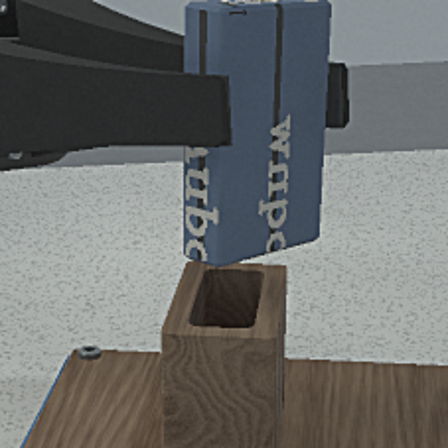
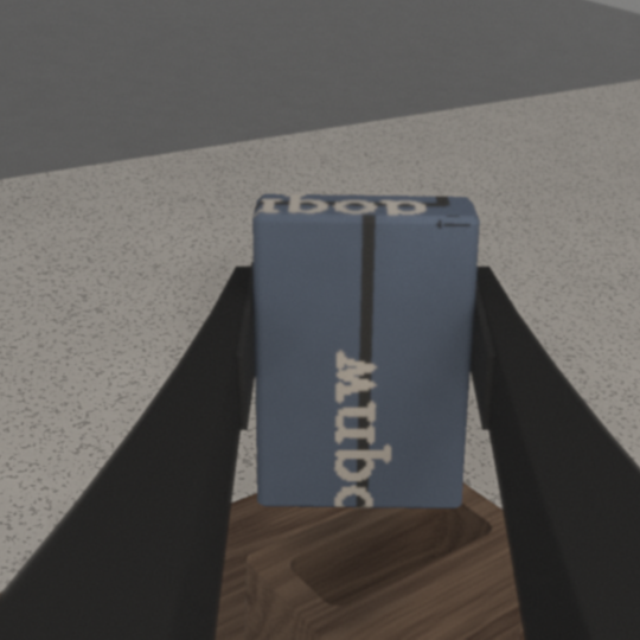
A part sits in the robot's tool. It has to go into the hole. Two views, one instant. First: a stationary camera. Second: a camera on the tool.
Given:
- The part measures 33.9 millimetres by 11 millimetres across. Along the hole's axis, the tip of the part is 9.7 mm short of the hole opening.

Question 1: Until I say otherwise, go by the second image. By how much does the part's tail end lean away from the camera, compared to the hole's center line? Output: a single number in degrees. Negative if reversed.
-1
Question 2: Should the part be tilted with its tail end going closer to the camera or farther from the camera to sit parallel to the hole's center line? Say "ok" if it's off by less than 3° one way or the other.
ok
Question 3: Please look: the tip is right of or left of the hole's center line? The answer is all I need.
left
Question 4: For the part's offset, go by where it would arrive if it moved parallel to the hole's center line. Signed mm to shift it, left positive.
-6.8 mm
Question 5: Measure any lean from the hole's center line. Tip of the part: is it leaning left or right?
Right.
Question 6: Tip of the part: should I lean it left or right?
Left.
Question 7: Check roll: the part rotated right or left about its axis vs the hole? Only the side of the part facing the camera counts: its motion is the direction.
left
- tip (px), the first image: x=253, y=249
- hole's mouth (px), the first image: x=228, y=296
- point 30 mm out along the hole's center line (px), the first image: x=228, y=161
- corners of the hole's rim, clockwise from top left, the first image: x=205, y=268, x=265, y=270, x=253, y=329, x=186, y=326
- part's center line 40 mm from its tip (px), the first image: x=259, y=60
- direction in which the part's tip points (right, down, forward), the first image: [-0.06, 0.90, 0.44]
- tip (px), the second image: x=359, y=491
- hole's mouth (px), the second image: x=394, y=545
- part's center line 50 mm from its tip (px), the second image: x=365, y=214
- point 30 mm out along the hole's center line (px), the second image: x=407, y=390
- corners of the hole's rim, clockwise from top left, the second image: x=283, y=562, x=444, y=490, x=498, y=529, x=334, y=611
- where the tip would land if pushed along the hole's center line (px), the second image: x=355, y=538
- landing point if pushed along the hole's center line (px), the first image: x=253, y=290
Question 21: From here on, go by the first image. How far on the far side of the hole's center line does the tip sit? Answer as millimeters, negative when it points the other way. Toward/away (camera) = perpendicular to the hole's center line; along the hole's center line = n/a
+4.1
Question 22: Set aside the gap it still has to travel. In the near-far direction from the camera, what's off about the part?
It's too far from the camera.
